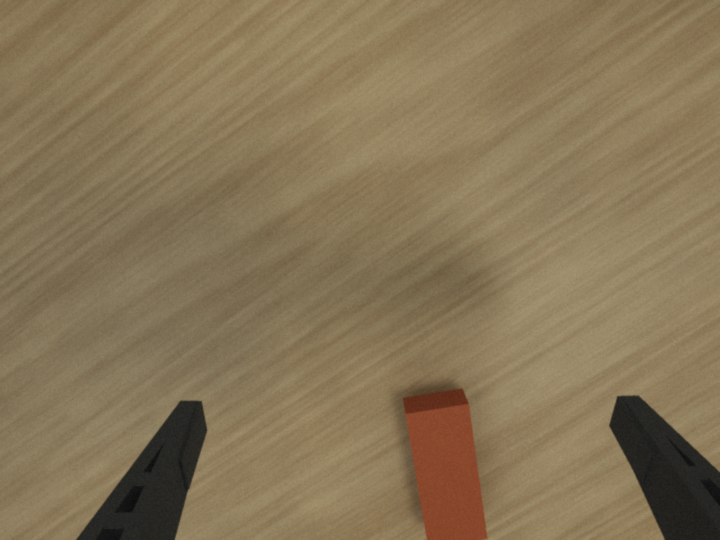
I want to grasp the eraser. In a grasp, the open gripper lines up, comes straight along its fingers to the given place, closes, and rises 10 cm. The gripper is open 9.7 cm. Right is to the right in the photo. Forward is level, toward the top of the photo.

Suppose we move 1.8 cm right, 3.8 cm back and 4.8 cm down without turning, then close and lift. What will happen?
It's held firmly, and lifts cleanly.

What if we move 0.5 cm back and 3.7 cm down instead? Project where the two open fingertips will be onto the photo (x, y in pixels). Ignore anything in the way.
[238, 370] and [557, 366]
